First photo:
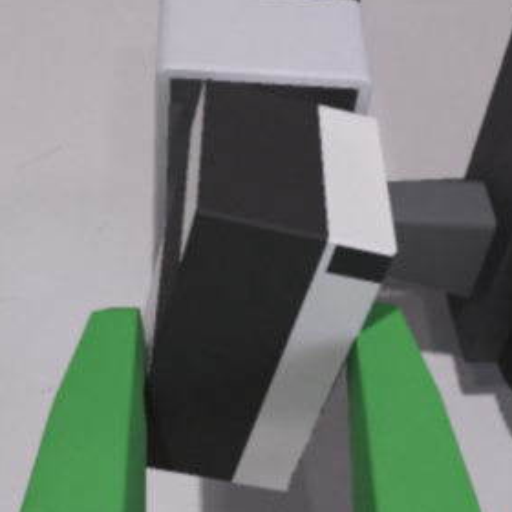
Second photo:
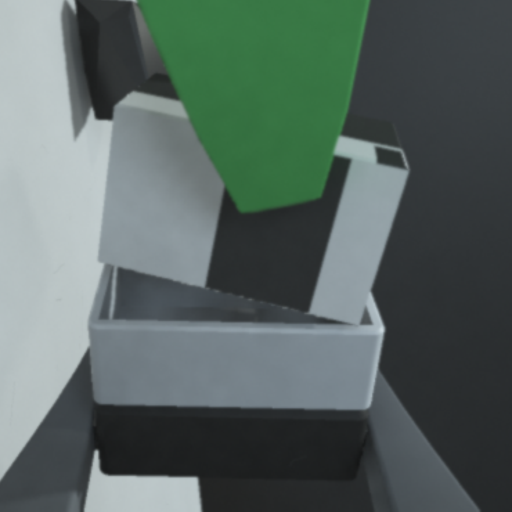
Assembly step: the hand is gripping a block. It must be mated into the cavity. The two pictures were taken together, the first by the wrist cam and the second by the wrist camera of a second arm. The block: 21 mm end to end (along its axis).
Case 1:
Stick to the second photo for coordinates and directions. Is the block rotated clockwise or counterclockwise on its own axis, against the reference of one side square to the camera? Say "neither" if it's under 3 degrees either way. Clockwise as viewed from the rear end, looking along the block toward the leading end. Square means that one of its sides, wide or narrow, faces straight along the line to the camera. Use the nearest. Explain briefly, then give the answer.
Across its leading end, its midline runs from (118, 233) to (355, 290)
Square to the camera, that would run from (117, 234) to (355, 287)
So it's rolled about 2° clockwise
Final answer: neither
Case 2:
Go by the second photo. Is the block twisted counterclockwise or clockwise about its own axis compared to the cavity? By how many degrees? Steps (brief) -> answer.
Across its leading end, its midline runs from (118, 233) to (355, 290)
Matched to the cavity, that would run from (113, 243) to (352, 278)
So it's rolled about 10° clockwise
Final answer: clockwise, 10 degrees
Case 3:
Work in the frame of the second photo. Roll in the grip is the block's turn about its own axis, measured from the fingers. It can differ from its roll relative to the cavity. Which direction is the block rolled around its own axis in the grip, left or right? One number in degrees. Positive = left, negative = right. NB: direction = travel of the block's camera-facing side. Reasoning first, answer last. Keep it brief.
Across its leading end, its midline runs from (118, 233) to (355, 290)
Square in the fingers, that would run from (112, 249) to (350, 272)
So it's rolled about 16° left
Final answer: 16
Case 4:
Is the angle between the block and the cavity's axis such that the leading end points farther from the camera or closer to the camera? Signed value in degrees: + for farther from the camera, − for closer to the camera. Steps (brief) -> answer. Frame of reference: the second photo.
Leading end at (234, 261)
10 mm back along its center line: (248, 196)
If it were straight, that would be at (237, 196)
The difference has a component of 1.6 px farther from the camera
At about 3.5 px/mm, that's 1.6 / 3.5 = 0.5 mm
Its rear end leans asin(0.5 / 10) = 3° that way, so its leading end points closer to the camera
Final answer: -3
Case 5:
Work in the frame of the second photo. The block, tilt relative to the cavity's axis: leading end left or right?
left
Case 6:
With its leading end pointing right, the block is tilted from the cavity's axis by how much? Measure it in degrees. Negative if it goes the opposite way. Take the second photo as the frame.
-8
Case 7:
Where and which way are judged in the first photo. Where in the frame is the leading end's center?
(248, 228)
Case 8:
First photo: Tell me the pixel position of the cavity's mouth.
(250, 209)
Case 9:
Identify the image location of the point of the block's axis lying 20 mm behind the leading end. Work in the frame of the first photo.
(247, 359)
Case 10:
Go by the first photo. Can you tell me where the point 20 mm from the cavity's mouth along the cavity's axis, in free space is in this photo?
(254, 355)
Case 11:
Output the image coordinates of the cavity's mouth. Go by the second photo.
(233, 279)
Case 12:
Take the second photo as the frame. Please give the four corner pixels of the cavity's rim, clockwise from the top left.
(118, 242), (345, 247), (373, 325), (98, 319)
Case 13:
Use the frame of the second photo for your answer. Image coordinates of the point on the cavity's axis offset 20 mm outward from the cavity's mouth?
(239, 146)
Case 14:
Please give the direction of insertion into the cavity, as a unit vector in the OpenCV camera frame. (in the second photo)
[-0.02, 0.90, 0.44]
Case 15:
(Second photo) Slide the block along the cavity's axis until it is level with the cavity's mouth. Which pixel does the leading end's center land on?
(233, 278)
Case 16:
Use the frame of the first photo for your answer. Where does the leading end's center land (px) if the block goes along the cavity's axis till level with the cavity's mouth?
(248, 209)
